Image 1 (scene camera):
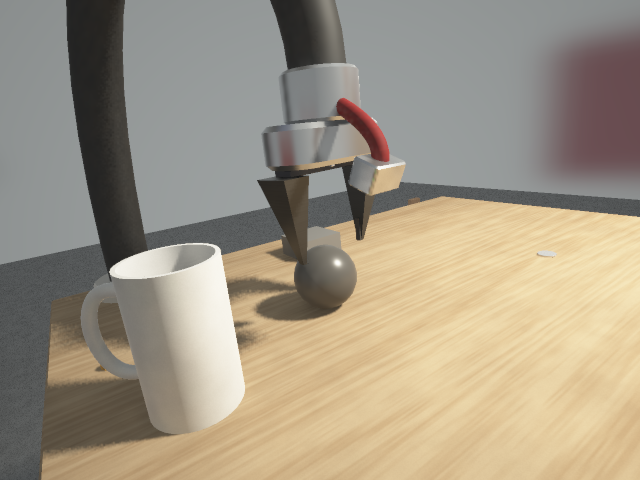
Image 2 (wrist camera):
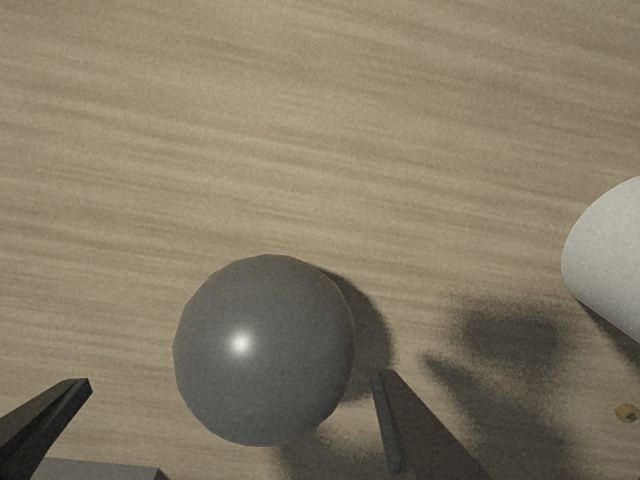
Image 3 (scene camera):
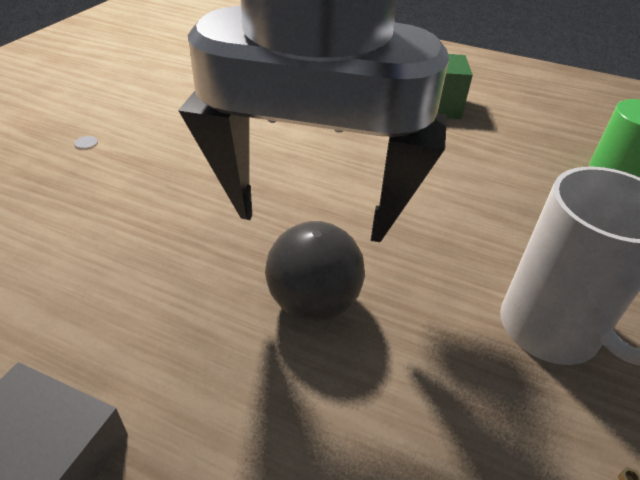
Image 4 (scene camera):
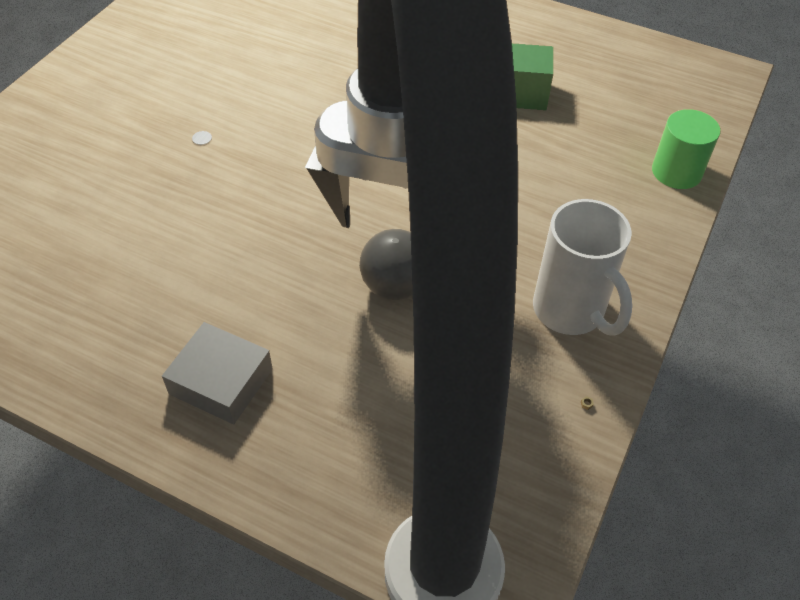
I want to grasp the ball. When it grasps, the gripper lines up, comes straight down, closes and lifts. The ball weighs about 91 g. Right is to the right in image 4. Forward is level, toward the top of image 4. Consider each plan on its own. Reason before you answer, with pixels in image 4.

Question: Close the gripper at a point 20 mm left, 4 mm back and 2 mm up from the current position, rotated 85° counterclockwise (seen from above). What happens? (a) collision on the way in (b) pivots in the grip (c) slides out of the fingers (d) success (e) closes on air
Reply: Open fingertips: (353, 268) and (384, 207)
Their height above the table: 63 mm
Way in: clear.
Between the pads: nothing. They close 5 mm short of it.
Answer: e

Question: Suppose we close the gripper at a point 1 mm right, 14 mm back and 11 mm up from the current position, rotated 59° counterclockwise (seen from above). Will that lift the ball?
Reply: Open fingertips: (360, 261) and (423, 215)
Their height above the table: 72 mm
Way in: clear.
Between the pads: nothing. They close 6 mm short of it.
Answer: No
